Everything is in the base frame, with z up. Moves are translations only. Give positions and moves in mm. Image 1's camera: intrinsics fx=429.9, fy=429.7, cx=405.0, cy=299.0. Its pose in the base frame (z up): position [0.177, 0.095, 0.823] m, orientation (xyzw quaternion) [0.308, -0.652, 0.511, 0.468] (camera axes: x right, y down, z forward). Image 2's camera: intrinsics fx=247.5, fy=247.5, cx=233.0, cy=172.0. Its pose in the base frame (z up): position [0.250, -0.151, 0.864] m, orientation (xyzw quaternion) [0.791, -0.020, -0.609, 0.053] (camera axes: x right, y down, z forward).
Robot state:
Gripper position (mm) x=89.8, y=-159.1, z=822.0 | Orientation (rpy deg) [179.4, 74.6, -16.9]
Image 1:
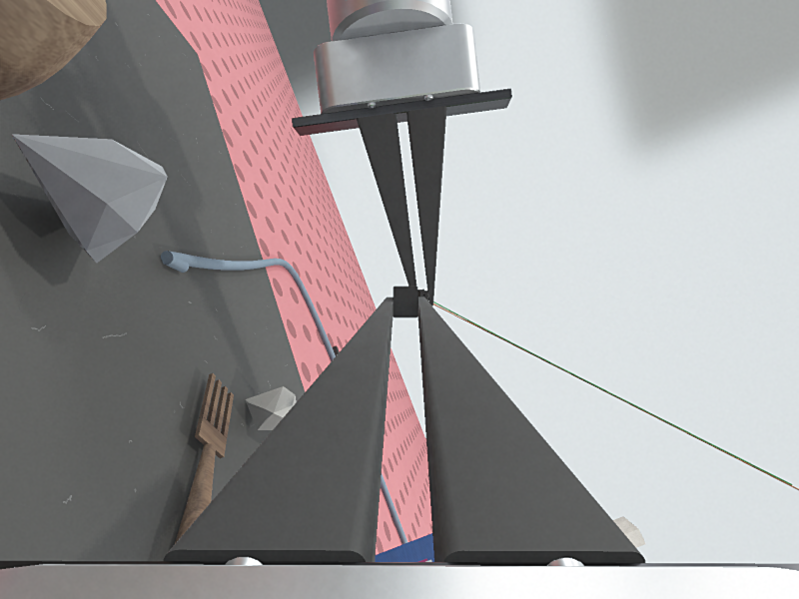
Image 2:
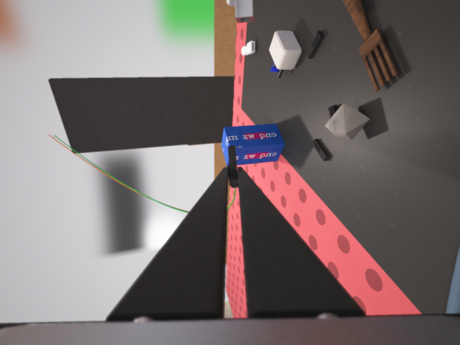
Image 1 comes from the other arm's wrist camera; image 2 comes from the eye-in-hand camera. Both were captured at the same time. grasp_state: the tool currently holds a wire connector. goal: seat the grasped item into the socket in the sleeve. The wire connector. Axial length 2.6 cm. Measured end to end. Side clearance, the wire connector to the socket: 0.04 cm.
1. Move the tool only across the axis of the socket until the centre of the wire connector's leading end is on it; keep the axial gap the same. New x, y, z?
x=93.9, y=-160.0, z=811.9
